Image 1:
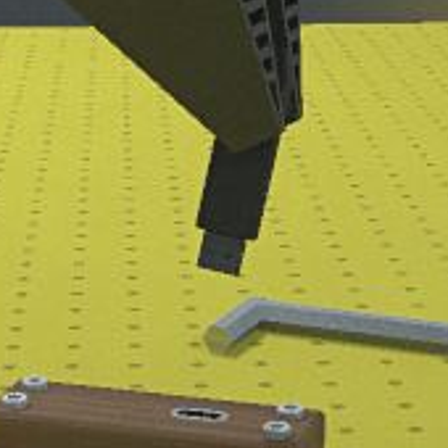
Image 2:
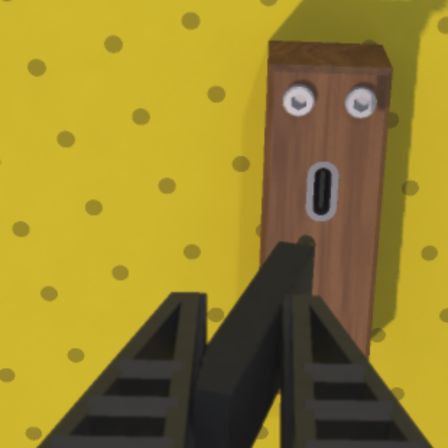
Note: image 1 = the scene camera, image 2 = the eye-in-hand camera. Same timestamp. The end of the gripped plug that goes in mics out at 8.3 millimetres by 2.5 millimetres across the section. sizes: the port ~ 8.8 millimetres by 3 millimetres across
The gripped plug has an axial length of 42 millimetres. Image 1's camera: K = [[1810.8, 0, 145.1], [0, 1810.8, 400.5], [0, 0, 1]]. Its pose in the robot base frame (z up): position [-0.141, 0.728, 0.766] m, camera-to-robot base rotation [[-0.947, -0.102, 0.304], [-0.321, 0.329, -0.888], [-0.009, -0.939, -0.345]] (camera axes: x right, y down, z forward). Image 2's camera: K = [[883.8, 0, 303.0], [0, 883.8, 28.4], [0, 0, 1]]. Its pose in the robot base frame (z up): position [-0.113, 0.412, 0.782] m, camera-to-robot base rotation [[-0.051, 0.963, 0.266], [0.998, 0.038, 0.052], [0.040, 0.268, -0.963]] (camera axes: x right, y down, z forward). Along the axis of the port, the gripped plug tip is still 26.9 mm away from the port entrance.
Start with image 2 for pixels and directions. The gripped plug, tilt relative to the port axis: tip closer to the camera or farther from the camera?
Farther

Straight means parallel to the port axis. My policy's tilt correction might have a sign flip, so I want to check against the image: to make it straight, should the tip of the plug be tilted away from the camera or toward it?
The tip should be tilted toward the camera.

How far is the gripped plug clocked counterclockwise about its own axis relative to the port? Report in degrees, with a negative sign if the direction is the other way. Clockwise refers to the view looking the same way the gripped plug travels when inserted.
0

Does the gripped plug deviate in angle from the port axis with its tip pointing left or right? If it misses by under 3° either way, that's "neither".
Right

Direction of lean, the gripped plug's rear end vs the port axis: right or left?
Left

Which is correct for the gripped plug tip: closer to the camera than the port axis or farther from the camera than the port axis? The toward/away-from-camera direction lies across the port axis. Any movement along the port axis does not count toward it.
Closer

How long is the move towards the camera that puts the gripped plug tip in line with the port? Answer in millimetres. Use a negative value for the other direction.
-2.8

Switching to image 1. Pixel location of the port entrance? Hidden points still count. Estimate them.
(199, 414)

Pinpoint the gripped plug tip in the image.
(217, 271)

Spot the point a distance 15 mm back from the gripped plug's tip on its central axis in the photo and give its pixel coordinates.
(235, 191)

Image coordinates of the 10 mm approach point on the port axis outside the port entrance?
(199, 364)

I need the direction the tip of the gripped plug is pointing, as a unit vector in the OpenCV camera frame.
[-0.21, 0.97, 0.15]

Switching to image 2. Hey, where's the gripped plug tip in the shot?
(305, 263)

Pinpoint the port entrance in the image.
(322, 191)

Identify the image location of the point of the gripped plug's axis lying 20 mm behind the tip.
(269, 325)

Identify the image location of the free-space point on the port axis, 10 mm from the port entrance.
(326, 219)

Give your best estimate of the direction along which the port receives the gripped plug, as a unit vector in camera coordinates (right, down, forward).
[-0.04, -0.27, 0.96]

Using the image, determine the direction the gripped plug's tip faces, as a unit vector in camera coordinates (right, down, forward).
[0.21, -0.10, 0.97]

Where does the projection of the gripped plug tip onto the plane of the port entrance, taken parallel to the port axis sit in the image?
(298, 179)

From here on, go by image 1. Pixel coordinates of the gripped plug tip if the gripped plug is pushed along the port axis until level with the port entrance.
(216, 408)
